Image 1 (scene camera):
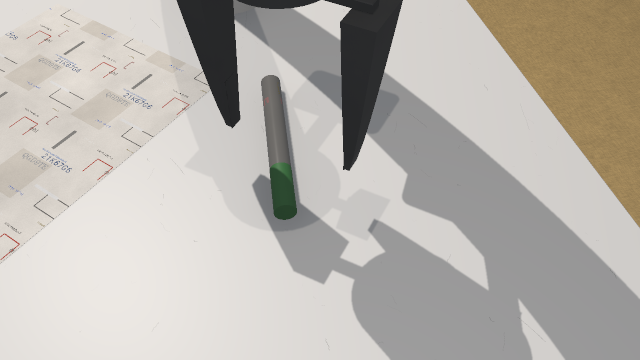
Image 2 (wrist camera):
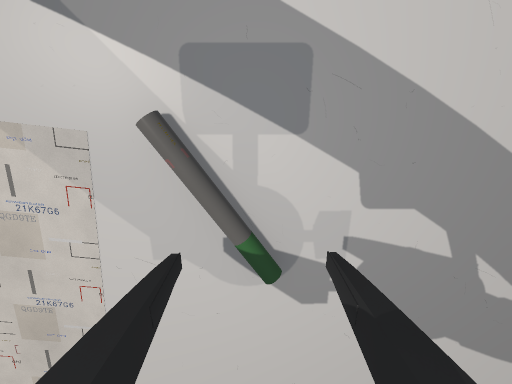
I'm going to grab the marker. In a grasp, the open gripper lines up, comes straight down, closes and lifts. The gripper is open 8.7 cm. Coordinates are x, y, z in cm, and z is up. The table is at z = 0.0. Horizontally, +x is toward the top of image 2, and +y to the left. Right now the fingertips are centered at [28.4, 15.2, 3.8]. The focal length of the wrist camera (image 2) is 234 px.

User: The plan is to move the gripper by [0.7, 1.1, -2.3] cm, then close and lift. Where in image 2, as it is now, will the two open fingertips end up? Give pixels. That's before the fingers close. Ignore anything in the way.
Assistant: [174, 232] and [301, 231]

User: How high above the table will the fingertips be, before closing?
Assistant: 1.4 cm

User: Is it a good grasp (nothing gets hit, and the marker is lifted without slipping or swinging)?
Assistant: No

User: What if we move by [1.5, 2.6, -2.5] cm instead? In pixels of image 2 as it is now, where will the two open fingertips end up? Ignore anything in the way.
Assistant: [151, 219] and [279, 218]

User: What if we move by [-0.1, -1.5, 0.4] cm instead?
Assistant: [205, 265] and [353, 264]
